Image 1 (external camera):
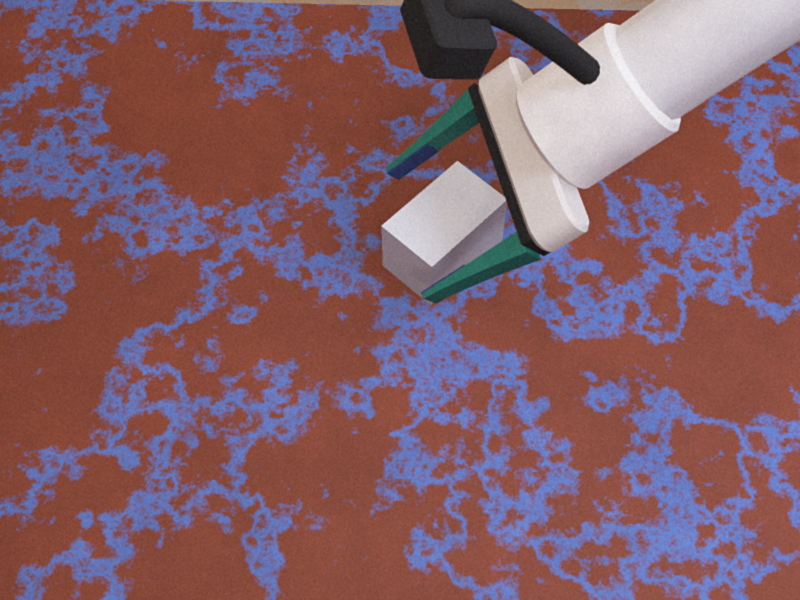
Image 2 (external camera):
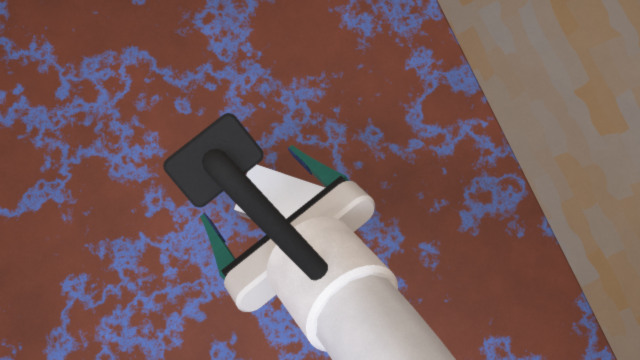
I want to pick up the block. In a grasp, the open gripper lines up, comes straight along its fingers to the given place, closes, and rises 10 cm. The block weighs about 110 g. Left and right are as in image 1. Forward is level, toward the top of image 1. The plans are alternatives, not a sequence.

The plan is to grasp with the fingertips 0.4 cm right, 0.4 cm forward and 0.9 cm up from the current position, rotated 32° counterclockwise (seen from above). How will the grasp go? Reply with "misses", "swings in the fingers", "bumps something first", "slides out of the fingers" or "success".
misses

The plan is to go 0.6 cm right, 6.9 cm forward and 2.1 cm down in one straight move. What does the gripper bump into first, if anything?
The block

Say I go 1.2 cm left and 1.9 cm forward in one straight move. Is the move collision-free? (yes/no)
yes

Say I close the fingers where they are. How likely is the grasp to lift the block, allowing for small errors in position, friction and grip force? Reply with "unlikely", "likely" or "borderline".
unlikely

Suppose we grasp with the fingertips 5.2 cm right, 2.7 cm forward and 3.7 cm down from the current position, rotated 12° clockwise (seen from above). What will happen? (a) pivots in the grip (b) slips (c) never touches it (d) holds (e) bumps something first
b

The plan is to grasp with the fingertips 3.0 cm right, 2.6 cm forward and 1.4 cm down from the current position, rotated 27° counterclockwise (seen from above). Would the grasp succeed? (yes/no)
yes
